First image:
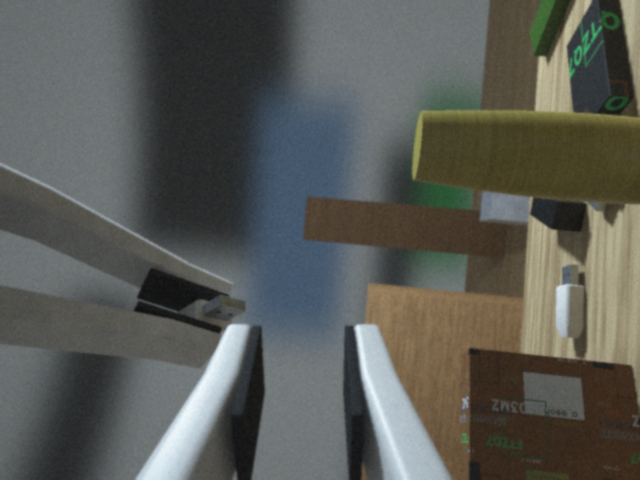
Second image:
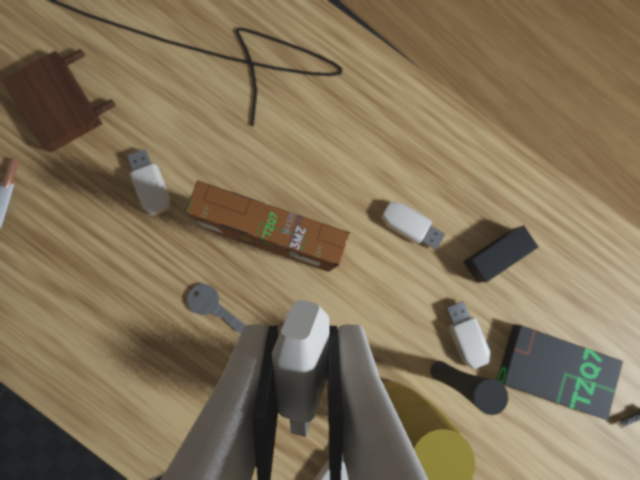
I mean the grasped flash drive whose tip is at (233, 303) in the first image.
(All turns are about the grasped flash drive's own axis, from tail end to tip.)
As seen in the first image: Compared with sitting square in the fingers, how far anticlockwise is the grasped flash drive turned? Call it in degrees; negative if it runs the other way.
16

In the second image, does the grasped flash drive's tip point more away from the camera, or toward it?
away

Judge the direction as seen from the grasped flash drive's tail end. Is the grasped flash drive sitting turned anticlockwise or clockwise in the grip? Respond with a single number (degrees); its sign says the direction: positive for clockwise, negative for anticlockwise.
16

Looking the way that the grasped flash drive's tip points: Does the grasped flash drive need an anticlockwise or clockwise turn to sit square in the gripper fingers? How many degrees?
16° anticlockwise

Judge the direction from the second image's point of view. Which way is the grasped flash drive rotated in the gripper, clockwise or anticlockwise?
clockwise
